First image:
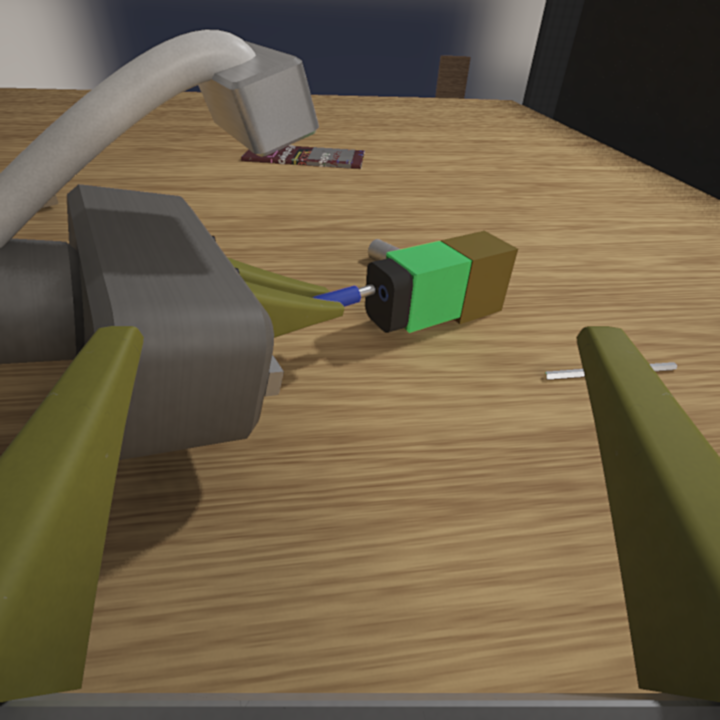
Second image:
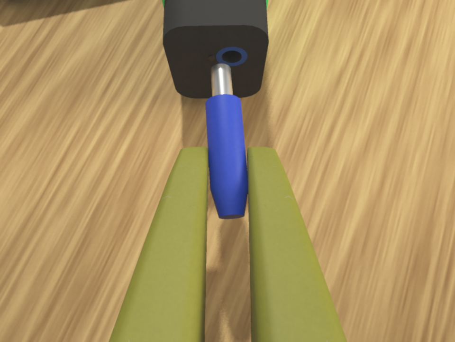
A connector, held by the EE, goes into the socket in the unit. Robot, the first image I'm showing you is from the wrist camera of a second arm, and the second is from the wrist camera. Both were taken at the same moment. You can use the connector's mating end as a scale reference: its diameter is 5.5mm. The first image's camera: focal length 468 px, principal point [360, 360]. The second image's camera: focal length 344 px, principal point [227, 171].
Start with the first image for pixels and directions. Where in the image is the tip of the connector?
[373, 289]
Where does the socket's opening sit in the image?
[383, 293]
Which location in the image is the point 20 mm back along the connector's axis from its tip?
[341, 298]
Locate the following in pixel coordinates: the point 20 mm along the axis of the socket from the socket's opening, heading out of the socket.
[351, 301]
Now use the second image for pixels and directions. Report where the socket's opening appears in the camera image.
[231, 56]
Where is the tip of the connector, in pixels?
[220, 67]
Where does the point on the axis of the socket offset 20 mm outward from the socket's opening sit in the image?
[233, 121]
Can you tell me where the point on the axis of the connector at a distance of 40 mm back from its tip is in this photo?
[231, 212]
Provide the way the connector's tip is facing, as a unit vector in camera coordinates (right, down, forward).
[-0.07, -0.95, 0.29]
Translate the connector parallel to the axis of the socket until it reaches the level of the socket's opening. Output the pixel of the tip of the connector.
[220, 52]
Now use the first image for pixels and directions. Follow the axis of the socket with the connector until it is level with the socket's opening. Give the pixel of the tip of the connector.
[380, 287]
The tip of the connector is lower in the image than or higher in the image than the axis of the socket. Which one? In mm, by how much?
higher, 4 mm
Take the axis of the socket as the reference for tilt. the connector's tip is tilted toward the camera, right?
no
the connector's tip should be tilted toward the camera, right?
yes
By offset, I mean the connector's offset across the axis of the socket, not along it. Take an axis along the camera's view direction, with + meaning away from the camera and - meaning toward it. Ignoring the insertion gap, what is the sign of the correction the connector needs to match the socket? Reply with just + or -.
-
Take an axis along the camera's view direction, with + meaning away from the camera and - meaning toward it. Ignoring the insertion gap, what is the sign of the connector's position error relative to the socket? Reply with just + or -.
+
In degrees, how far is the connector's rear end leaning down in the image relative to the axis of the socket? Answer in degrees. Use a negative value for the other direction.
2
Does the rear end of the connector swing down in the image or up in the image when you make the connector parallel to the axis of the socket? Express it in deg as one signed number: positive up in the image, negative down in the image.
2
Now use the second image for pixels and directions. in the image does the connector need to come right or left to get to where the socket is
right
